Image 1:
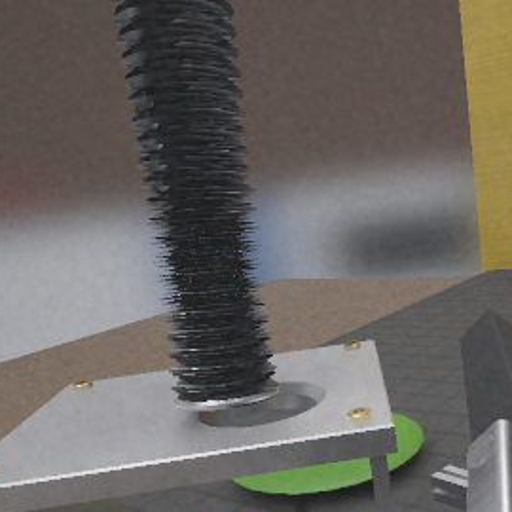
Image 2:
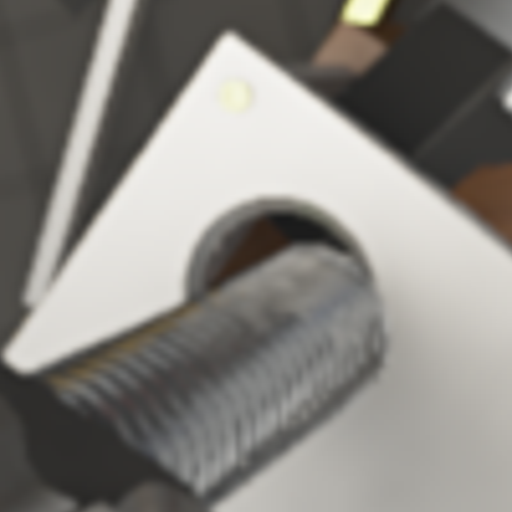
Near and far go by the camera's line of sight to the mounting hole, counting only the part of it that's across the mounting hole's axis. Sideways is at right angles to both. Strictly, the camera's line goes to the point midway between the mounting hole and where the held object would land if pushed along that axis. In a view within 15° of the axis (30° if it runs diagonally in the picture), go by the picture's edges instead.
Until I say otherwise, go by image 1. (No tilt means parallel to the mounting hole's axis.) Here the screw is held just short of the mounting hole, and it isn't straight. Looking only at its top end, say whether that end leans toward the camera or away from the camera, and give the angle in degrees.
Away from the camera, 6°
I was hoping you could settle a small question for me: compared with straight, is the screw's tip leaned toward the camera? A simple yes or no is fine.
Yes
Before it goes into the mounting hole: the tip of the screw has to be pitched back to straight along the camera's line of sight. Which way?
Away from the lens
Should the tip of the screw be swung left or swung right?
It should be swung right.
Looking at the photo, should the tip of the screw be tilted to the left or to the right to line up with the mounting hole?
To the right.
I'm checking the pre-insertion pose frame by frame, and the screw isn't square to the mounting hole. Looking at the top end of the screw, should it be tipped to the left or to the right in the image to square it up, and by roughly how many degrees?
To the left, about 5°
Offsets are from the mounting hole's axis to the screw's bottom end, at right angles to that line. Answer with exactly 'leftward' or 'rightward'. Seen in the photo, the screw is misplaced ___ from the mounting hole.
leftward
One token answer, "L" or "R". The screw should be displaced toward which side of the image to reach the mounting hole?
R
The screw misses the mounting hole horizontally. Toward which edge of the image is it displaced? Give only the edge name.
left
